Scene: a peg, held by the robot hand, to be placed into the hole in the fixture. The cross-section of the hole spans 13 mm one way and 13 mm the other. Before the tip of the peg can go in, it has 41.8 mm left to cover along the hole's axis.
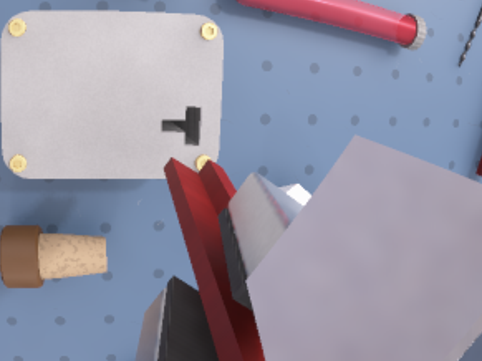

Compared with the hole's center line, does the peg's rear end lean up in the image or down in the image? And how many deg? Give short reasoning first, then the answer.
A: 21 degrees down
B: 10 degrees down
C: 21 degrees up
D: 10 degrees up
Tip at (187, 175)
50 mm back along its center line: (240, 305)
If it were straight, that would be at (256, 257)
The difference has a component of 49.7 px down in the image
At about 6.02 px/mm, that's 49.7 / 6.02 = 8.3 mm
Its rear end leans asin(8.3 / 50) = 10° that way, so its tip points up in the image
Final answer: B
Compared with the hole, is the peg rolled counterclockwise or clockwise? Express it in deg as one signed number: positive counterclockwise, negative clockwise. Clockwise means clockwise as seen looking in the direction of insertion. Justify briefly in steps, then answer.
Across its tip, its midline runs from (173, 194) to (202, 155)
Matched to the hole, that would run from (186, 197) to (189, 151)
So it's rolled about 32° clockwise
Final answer: -32
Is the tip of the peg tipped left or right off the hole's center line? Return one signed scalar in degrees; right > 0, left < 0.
2
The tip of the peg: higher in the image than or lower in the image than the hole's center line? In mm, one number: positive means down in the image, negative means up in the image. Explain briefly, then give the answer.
Tip at (187, 175), hole at (181, 126)
Gap along the axis ≈ 41.8 mm
Pushed straight in, it lands at (163, 145)
Its miss has a component of 19.2 px down in the image
Scale that way ≈ 2.94 px/mm
Offset = 19.2 / 2.94 = 6.5 mm
Final answer: 6.5
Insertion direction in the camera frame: [-0.13, -0.22, 0.97]
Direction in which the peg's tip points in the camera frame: [-0.10, -0.38, 0.92]
